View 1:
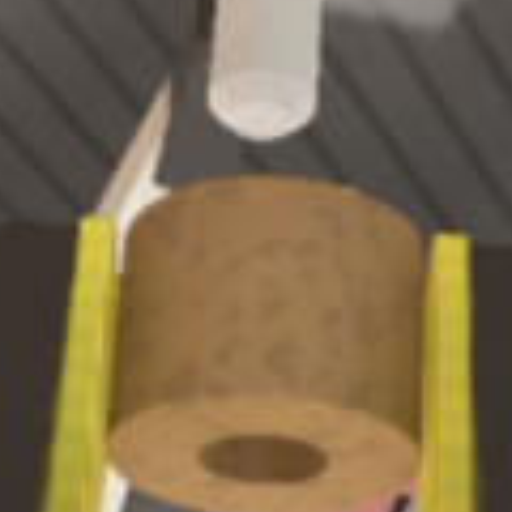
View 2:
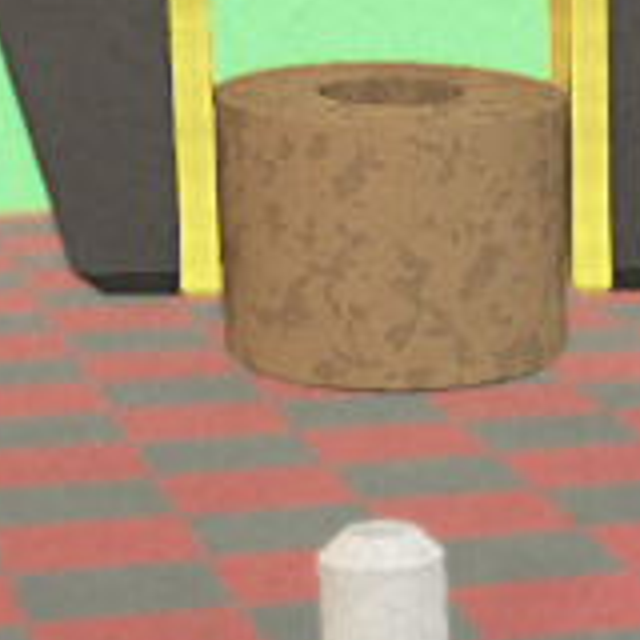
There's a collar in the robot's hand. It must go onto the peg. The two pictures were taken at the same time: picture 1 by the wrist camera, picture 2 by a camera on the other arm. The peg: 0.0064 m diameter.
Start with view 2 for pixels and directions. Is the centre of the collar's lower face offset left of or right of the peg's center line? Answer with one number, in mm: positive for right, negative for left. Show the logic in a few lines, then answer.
Leading end at (398,346), peg at (380,528)
Gap along the axis ≈ 9.3 mm
Pushed straight on, it lands at (405,525)
Its miss has a component of 25.7 px right
Scale that way ≈ 19.7 px/mm
Offset = 25.7 / 19.7 = 1.3 mm
Final answer: 1.3
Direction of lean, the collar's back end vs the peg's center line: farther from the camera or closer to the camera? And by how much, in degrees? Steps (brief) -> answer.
Leading end at (398,346)
10 mm back along its center line: (392,150)
If it were straight, that would be at (389,147)
The difference has a component of 2.2 px closer to the camera
At about 2.33 px/mm, that's 2.2 / 2.33 = 0.9 mm
Its back end leans asin(0.9 / 10) = 5° that way, so its leading end points farther from the camera
Final answer: closer, 5°
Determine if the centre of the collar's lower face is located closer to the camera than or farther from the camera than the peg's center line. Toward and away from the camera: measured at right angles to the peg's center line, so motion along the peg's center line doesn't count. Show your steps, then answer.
View 2: leading end at (398,346), peg at (380,528)
View 1: leading end at (274,246), peg at (260,120)
Let g be the gap along the axis, d the offset away from view 2's camera, and s the offset to the right in view 2
s ≈ 1.3 mm
In view 2 it looks 9.2 mm out along the axis: 0.97 g + 0.24 d = 9.2
In view 1 it looks 7.1 mm out along the axis: 0.8 g - 0.59 d + 0.01 s = 7.1
Solving: g = 9.3 mm, d = 0.6 mm
Final answer: farther
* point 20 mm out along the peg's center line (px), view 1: (238,417)
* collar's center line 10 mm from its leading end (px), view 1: (266,409)
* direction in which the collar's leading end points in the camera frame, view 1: [0.03, -0.85, 0.53]
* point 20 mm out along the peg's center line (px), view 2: (362,135)
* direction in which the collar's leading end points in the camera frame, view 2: [-0.05, 0.92, 0.39]
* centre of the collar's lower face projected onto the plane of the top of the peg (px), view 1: (283,115)
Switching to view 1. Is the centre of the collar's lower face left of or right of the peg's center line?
right
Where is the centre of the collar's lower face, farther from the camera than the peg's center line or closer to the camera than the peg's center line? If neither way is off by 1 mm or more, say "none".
none
